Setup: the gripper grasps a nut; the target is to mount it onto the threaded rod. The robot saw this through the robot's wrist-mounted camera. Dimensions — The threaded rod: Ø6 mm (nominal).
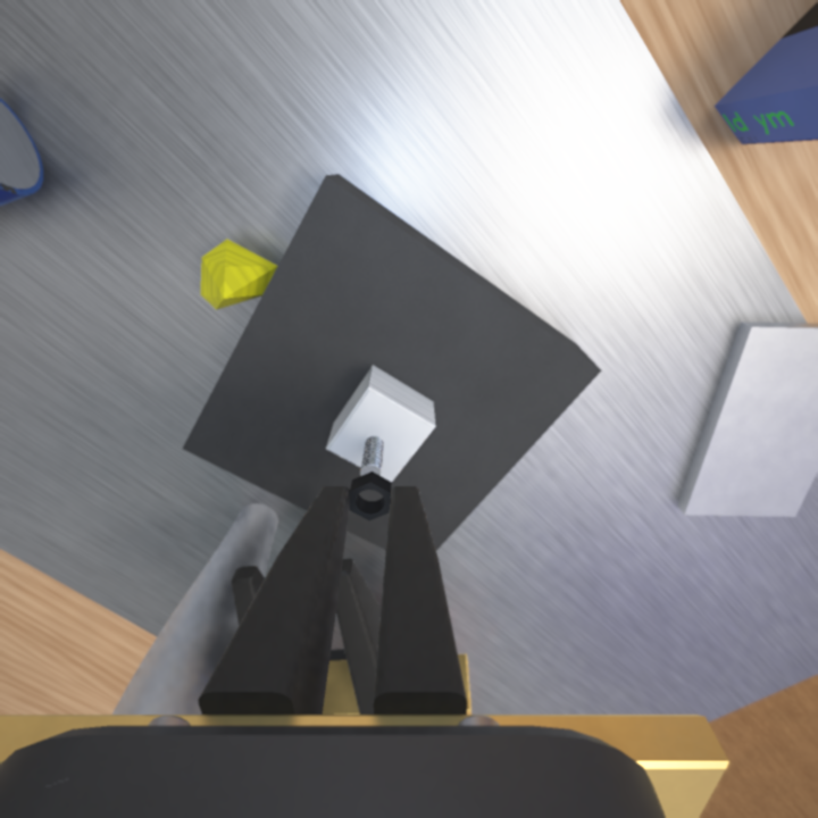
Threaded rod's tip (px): (370, 473)
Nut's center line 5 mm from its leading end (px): (370, 501)
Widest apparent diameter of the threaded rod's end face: 21 px
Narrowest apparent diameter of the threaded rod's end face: 17 px
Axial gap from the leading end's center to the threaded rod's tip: 14.1 mm
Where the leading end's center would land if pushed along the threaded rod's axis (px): (375, 458)
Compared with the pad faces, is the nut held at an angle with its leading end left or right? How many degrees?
0°
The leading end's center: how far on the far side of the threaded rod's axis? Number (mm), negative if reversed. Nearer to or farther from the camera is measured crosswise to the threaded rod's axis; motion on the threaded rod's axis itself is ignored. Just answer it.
-5.1
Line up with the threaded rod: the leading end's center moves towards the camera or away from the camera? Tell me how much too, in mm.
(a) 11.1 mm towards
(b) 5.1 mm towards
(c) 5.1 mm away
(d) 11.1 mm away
c
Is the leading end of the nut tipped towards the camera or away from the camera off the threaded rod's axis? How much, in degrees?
Away, 2°
